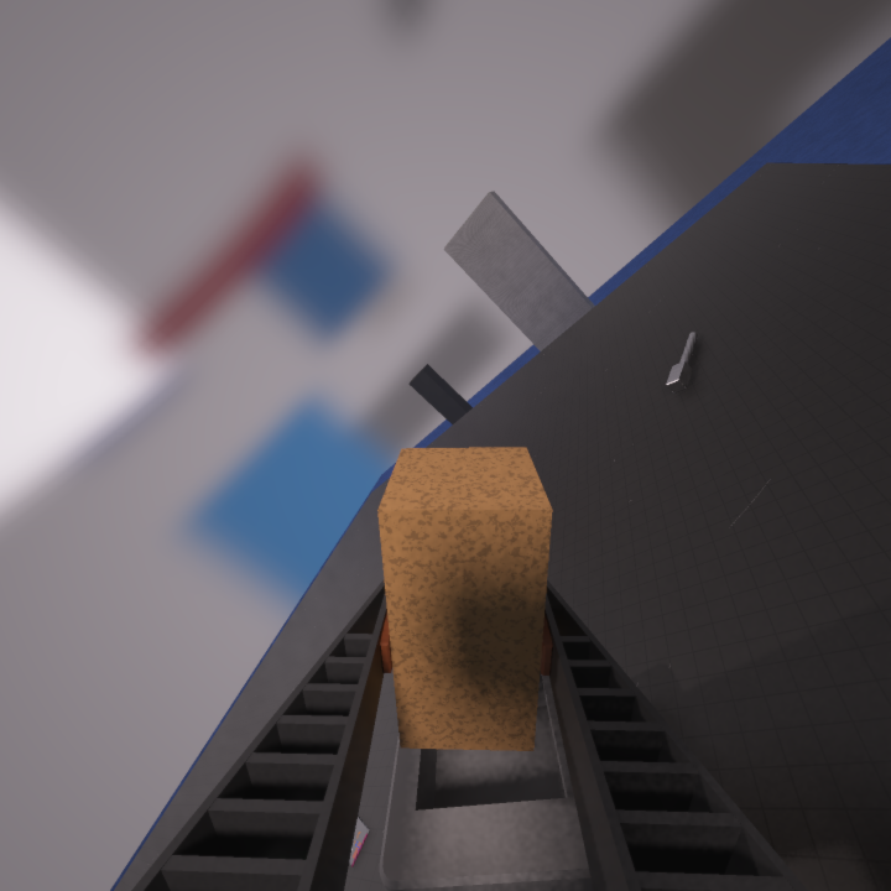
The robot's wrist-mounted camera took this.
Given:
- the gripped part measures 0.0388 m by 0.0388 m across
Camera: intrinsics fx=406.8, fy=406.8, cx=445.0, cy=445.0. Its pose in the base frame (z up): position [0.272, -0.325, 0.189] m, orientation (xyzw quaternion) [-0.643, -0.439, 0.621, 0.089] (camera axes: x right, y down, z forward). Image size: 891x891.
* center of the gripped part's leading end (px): (466, 688)
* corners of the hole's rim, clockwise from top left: (427, 677), (539, 664), (567, 797), (415, 810)
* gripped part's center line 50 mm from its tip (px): (464, 564)
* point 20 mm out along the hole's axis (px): (475, 684)
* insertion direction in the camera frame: [0.20, 0.92, 0.33]
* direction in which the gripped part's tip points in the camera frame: [0.03, 0.94, 0.35]
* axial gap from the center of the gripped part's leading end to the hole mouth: 14.6 mm
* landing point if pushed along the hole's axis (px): (473, 719)
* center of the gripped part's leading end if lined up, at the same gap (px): (478, 696)
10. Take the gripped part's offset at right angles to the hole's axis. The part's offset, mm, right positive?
-3.3 mm
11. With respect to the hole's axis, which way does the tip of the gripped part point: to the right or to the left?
left
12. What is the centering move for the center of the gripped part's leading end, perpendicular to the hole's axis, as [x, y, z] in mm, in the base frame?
[2.7, 3.9, -2.3]
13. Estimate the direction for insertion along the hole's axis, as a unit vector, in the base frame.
[0.10, -0.56, -0.82]
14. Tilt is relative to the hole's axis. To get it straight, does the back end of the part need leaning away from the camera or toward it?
Away from the camera
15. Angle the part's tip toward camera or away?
toward
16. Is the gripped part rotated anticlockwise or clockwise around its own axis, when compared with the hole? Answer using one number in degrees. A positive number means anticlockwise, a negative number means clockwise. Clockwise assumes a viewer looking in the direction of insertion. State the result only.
0
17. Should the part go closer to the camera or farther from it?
Closer
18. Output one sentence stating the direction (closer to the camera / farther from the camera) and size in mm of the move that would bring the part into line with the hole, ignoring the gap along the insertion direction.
Move it 4.0 mm closer to the camera.
